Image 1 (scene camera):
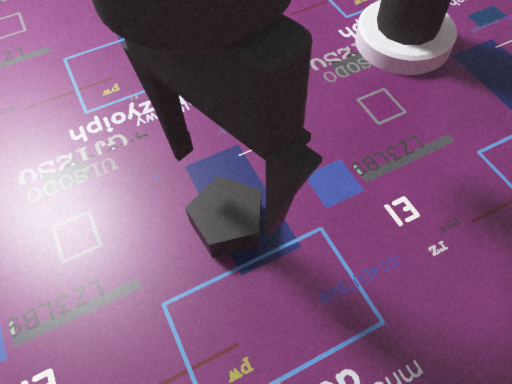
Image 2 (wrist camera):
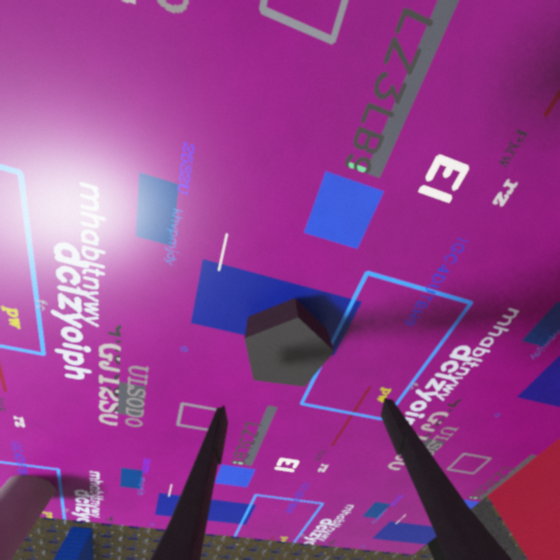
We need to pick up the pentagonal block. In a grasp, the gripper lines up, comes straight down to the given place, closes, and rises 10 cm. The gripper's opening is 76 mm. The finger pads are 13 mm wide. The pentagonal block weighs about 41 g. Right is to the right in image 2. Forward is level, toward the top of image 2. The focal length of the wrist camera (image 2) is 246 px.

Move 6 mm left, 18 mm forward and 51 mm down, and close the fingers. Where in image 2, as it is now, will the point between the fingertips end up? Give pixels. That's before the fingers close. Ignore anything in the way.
(286, 319)

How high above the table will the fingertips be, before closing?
7 mm

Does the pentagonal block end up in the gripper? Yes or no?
Yes

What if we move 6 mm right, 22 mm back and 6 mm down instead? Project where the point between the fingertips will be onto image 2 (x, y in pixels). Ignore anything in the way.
(313, 426)

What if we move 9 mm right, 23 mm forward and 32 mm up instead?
(344, 450)

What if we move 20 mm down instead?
(300, 377)
